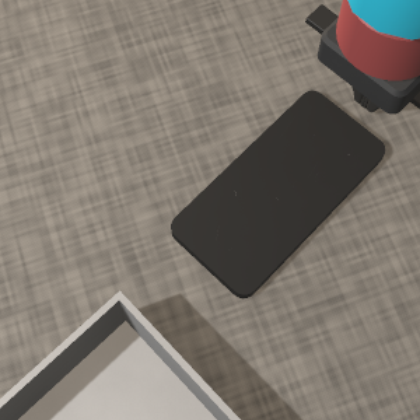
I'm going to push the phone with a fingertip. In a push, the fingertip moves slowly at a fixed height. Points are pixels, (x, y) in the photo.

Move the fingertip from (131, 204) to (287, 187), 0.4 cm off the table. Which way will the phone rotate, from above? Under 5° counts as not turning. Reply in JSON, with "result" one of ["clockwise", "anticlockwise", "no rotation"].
{"result": "anticlockwise"}
